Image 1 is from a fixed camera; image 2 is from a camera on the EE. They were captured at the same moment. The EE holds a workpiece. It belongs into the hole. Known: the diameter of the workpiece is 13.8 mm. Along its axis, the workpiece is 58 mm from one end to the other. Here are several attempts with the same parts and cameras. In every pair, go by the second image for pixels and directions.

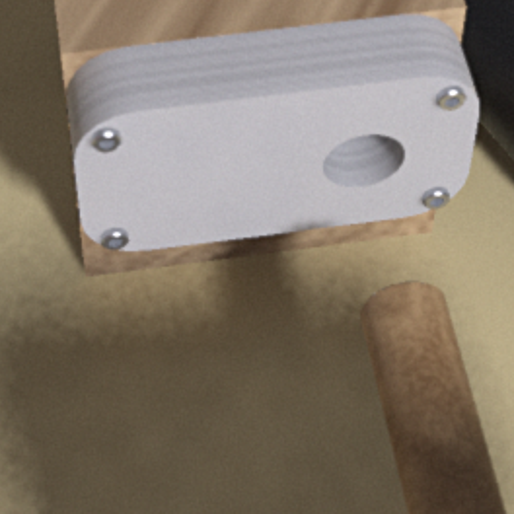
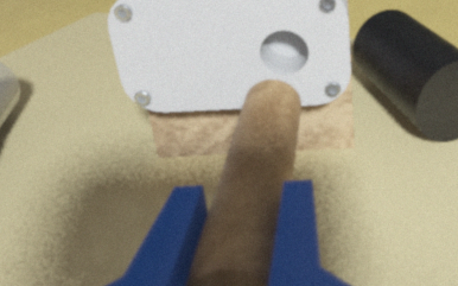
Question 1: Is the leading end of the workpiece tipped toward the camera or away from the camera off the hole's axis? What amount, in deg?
0°

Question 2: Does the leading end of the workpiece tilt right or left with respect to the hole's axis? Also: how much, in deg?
0°

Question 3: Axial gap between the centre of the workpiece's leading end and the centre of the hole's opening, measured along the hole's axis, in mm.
29 mm

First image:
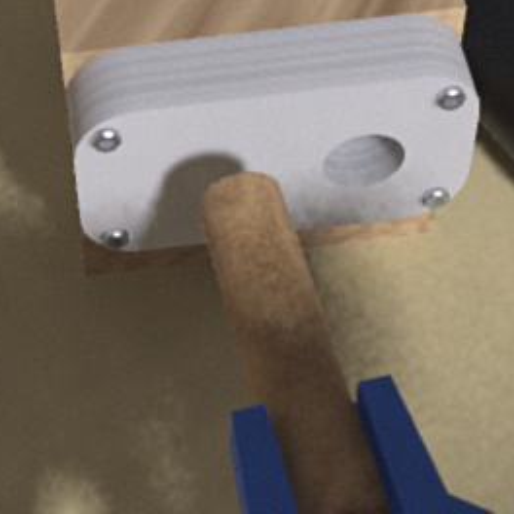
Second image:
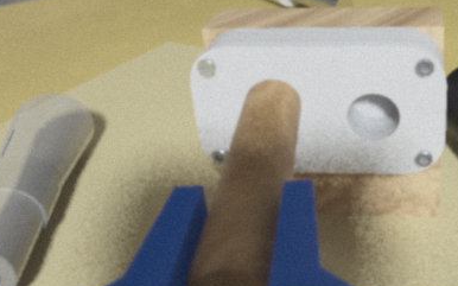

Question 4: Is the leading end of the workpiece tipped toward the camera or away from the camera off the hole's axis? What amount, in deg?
0°

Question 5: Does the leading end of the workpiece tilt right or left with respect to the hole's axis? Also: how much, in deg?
6° left

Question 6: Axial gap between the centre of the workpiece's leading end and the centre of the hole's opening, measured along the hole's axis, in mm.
11 mm

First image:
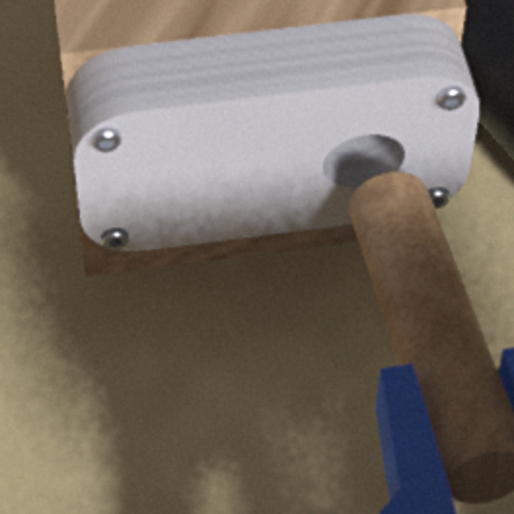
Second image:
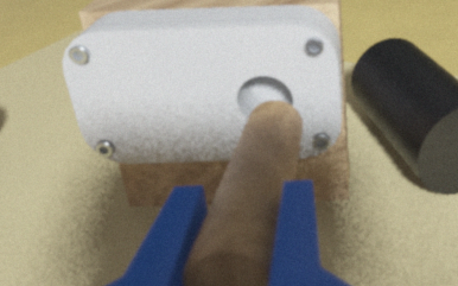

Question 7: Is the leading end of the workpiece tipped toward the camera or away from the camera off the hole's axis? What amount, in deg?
9° away

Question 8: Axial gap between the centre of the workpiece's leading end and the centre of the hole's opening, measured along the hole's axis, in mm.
6 mm

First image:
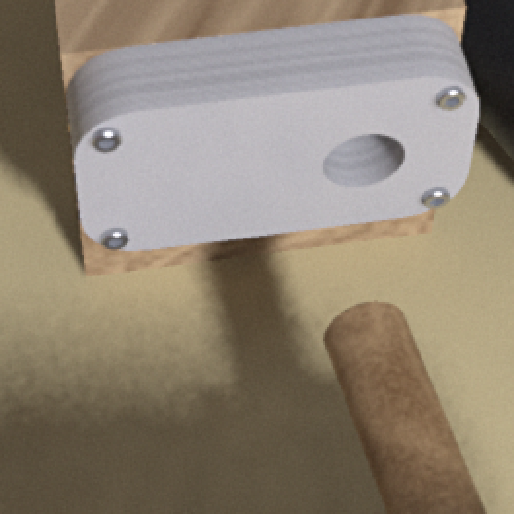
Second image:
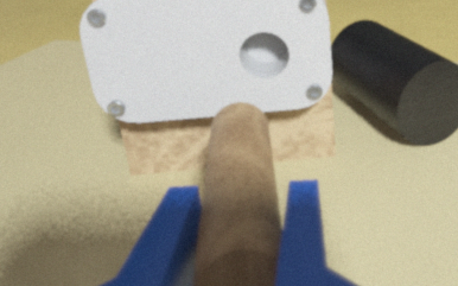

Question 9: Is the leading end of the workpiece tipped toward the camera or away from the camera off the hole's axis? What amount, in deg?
6° away

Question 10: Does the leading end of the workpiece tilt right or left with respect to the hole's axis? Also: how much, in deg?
4° left

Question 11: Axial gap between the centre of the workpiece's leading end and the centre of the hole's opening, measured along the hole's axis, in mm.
27 mm
